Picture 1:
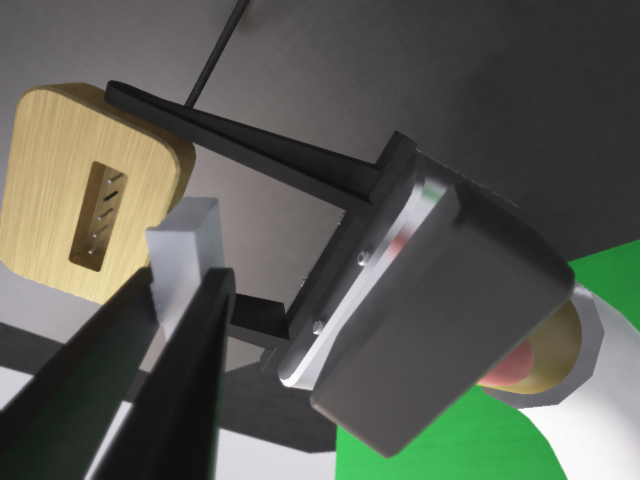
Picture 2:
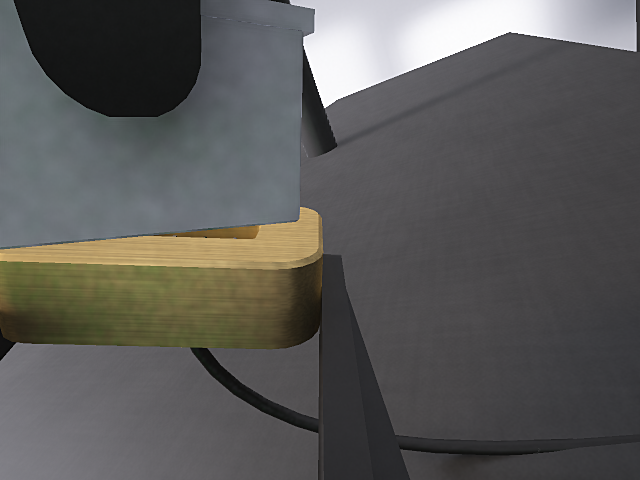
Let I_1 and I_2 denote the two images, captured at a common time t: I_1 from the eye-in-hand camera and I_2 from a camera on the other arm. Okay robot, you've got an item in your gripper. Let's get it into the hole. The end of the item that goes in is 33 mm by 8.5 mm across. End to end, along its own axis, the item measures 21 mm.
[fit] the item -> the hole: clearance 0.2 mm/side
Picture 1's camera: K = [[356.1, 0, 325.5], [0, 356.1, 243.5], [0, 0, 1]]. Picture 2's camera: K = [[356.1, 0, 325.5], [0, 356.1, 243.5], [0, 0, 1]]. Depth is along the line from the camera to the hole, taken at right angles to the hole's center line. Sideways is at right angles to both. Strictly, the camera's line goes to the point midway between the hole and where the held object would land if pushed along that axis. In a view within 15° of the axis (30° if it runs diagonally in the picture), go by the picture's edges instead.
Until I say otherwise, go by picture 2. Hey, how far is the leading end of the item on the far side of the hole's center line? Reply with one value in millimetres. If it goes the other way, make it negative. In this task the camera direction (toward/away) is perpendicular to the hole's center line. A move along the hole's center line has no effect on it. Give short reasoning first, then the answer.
Picture 2: leading end at [143, 224], hole at [173, 229]
Picture 1: leading end at [207, 256], hole at [96, 220]
Let g be the gap along the axis, d the offset away from picture 2's camera, and s the offset to the right in picture 2
s ≈ -3.7 mm
In picture 2 it looks 0.7 mm out along the axis: 0.96 g + 0.29 d + 0.01 s = 0.7
In picture 1 it looks 22.8 mm across the axis (down is positive): -0.61 d - 0.79 s = 22.8
Solving: g = 10.6 mm, d = -32.6 mm
Answer: -32.6
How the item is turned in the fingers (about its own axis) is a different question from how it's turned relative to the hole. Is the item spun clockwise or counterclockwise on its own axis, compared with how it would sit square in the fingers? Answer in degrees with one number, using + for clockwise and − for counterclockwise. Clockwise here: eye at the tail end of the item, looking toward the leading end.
1
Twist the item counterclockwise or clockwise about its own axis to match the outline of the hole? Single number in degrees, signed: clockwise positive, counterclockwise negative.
25
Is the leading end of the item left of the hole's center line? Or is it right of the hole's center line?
Left
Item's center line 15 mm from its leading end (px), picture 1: [191, 289]
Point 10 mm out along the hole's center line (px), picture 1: [75, 236]
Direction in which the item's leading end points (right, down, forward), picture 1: [-0.04, -0.45, 0.89]
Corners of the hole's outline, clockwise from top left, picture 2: [72, 233], [100, 219], [261, 225], [254, 239]
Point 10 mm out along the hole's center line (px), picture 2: [168, 178]
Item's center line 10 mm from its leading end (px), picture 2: [130, 126]
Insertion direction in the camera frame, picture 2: [-0.04, 0.94, 0.34]
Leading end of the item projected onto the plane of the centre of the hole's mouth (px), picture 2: [155, 312]
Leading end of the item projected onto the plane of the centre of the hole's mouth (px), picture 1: [217, 238]
